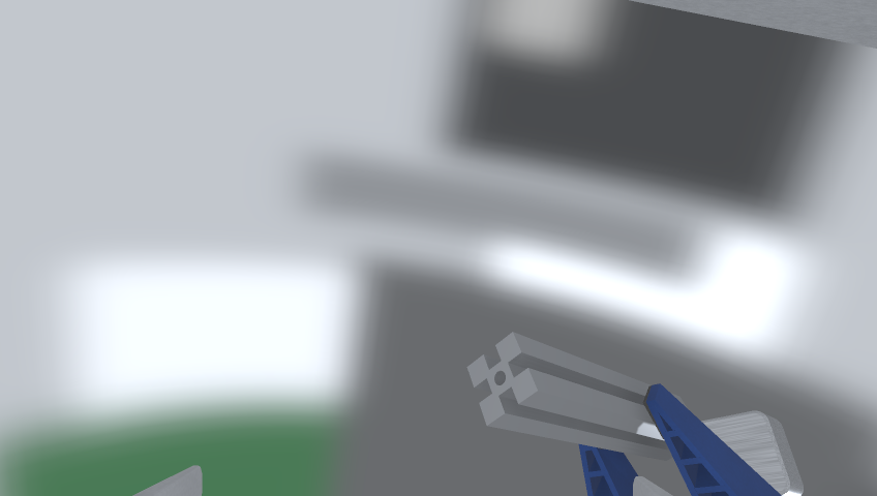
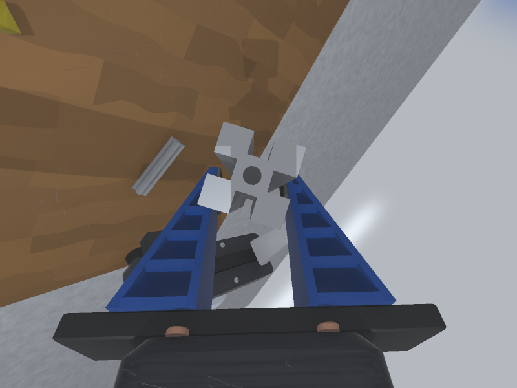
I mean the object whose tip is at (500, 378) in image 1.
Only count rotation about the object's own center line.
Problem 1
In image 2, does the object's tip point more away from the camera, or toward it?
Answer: away
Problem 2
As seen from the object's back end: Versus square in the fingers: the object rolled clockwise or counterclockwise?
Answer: clockwise
